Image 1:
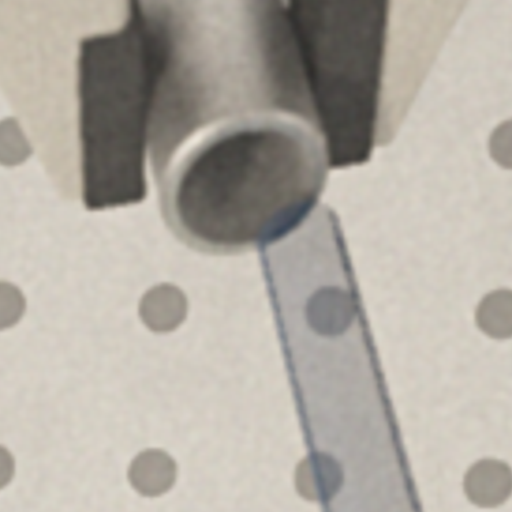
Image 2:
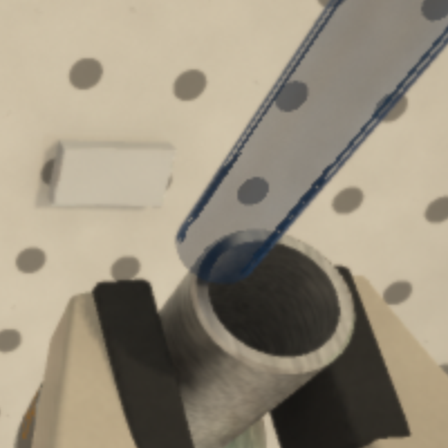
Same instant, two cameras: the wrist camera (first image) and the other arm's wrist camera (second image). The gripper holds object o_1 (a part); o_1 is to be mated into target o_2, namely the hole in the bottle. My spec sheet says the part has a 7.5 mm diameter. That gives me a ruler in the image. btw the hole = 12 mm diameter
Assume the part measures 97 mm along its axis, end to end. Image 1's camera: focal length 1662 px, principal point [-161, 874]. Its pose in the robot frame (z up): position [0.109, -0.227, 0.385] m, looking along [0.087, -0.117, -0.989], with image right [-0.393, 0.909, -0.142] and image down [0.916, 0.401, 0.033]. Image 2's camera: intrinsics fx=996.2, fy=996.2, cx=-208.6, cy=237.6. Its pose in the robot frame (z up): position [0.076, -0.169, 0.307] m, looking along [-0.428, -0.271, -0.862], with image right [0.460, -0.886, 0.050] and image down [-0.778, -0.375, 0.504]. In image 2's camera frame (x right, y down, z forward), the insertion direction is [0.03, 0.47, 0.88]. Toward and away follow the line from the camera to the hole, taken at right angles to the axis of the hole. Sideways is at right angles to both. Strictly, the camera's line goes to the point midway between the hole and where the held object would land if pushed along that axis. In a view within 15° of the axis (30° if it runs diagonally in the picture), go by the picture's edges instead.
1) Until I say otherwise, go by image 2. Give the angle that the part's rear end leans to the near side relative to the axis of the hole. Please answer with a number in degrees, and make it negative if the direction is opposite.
0
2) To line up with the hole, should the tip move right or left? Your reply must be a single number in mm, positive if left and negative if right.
-6.7
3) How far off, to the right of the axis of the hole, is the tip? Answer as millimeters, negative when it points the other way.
-6.7
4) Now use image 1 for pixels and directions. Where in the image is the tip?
[298, 236]
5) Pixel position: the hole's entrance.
[244, 189]
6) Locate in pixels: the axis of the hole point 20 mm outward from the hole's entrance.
[283, 348]
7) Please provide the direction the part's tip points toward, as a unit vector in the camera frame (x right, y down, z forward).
[-0.04, -0.86, 0.51]
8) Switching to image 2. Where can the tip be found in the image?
[216, 248]
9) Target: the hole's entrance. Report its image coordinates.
[273, 297]
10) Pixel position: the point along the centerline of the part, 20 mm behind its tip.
[306, 128]
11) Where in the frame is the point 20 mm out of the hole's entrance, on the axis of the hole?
[378, 187]
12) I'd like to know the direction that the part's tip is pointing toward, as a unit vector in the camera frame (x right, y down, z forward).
[0.03, 0.47, 0.88]
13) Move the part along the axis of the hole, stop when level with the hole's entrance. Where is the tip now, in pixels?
[210, 255]
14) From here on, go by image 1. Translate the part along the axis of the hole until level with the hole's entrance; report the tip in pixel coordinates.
[295, 224]
